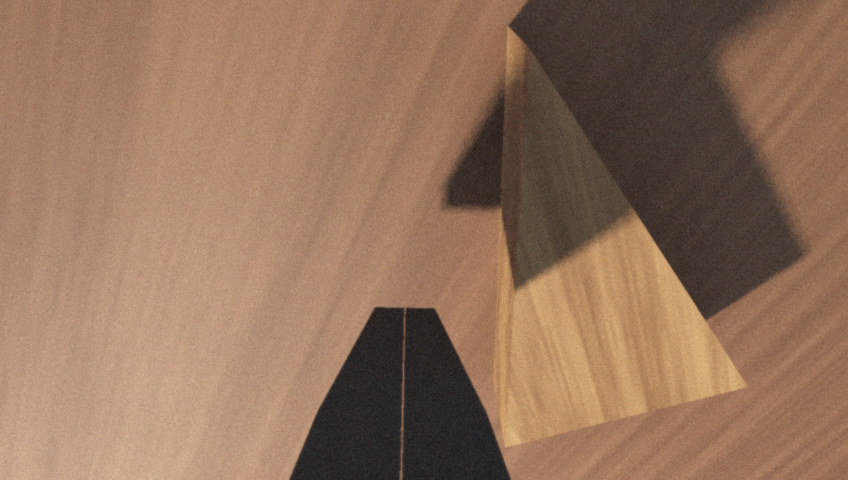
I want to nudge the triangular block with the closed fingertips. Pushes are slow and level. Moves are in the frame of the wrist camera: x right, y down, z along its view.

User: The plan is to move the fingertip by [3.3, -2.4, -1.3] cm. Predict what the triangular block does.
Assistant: It slides, and turns clockwise by about 25° (seen from above).

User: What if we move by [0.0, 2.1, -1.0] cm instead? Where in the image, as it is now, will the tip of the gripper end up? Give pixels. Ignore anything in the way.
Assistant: [402, 428]
